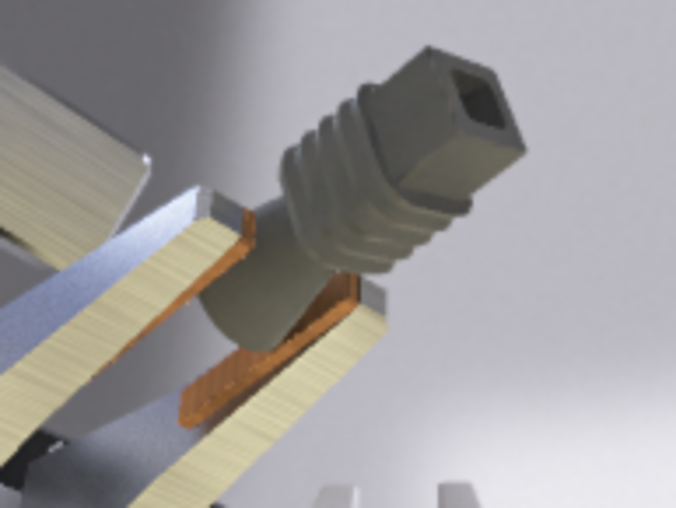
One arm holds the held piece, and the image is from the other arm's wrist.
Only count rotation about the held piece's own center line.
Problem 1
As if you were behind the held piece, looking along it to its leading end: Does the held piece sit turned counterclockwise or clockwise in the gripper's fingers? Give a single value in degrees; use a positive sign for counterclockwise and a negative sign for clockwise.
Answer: -22.5

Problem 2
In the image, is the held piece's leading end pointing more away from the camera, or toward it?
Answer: toward

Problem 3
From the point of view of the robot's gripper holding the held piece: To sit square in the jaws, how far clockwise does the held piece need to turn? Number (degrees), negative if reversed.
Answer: -22.5
